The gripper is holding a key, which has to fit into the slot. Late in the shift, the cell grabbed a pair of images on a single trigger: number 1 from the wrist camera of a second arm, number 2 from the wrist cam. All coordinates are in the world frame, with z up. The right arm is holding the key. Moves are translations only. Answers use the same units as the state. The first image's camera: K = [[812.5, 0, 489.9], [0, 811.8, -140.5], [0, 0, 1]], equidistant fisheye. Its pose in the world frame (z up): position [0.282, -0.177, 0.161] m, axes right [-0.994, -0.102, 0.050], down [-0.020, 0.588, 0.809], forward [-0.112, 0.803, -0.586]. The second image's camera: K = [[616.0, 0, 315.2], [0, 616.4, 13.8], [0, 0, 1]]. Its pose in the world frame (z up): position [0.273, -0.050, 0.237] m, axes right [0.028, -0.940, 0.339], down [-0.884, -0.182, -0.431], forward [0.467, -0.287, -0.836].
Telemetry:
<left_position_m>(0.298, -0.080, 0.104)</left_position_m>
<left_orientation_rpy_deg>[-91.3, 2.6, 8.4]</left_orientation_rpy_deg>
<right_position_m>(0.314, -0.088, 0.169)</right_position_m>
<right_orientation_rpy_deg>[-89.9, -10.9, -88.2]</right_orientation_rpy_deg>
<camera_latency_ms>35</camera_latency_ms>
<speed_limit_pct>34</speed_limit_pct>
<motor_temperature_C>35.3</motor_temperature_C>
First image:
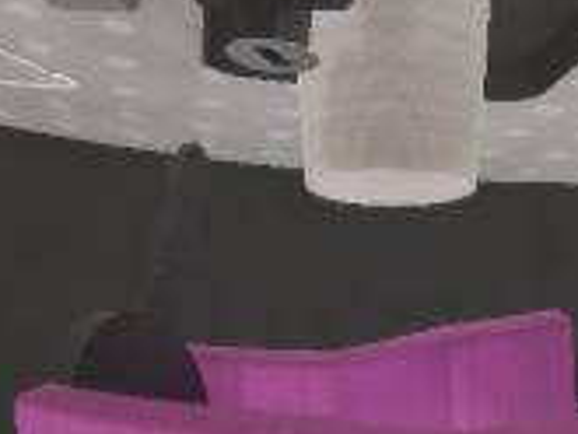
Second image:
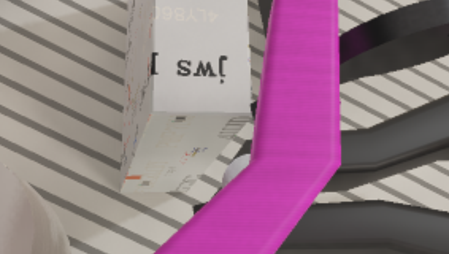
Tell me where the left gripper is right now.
(0.298, -0.080, 0.104)
